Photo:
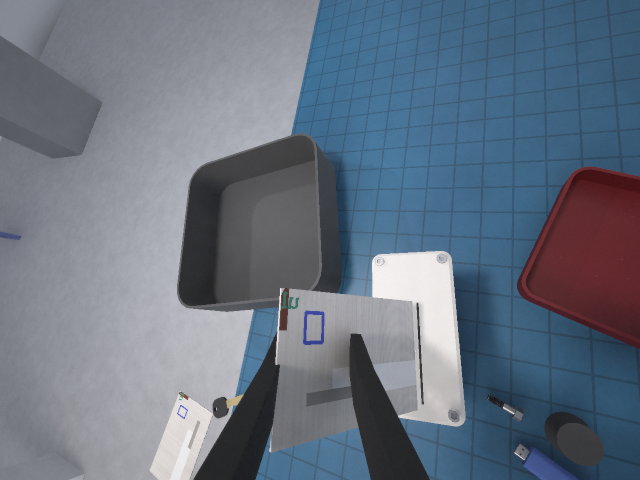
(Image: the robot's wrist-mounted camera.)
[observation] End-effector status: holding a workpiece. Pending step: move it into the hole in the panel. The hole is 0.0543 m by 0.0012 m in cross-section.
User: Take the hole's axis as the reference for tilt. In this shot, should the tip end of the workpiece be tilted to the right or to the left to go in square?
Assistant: It should be tilted to the left.
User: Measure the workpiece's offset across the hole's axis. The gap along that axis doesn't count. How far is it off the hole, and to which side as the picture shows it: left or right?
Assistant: 1.7 mm to the left
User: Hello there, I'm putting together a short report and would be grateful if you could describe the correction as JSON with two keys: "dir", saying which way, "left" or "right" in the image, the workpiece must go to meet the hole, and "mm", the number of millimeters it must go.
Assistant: {"dir": "right", "mm": 1.7}
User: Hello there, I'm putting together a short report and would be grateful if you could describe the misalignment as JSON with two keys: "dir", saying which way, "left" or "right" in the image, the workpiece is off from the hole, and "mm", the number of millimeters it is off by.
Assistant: {"dir": "left", "mm": 1.7}
